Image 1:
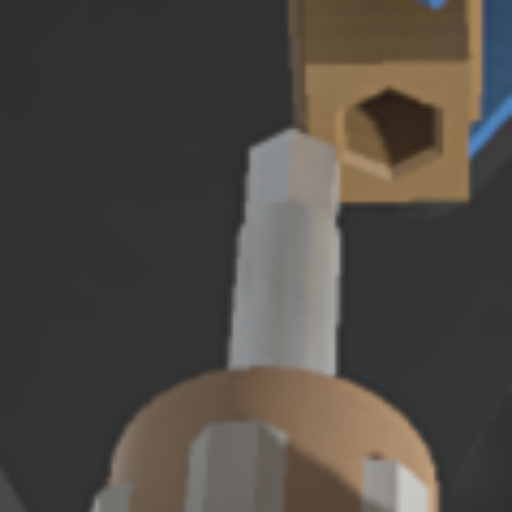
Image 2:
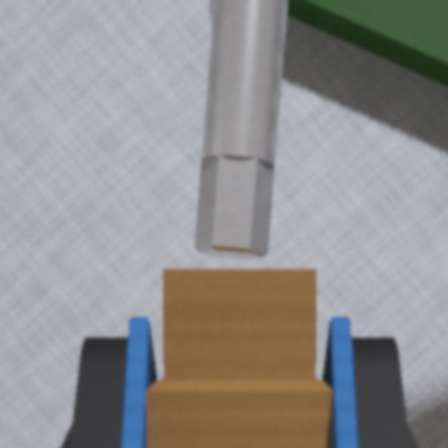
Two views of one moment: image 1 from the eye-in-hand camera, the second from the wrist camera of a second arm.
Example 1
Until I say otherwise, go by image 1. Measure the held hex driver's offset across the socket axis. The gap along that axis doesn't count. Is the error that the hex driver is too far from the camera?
Yes
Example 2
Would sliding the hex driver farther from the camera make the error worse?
Yes
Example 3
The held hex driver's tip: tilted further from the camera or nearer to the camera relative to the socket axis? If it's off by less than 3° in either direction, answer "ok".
further
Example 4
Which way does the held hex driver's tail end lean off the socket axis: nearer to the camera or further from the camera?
nearer
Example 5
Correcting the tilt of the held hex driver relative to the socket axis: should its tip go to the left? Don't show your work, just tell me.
yes
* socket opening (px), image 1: (389, 134)
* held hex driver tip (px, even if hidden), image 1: (294, 165)
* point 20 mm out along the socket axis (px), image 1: (396, 305)
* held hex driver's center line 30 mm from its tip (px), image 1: (279, 410)
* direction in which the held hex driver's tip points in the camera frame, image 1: [0.00, -0.77, 0.64]
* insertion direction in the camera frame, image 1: [-0.04, -0.82, 0.58]
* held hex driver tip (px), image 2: (230, 255)
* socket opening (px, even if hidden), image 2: (239, 272)
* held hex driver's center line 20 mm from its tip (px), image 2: (245, 71)
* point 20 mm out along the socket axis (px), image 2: (239, 72)
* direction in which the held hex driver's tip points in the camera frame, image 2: [-0.08, 1.00, 0.04]
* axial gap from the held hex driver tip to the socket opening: 0.2 cm
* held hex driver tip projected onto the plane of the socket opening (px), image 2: (230, 276)
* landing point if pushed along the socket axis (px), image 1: (294, 146)
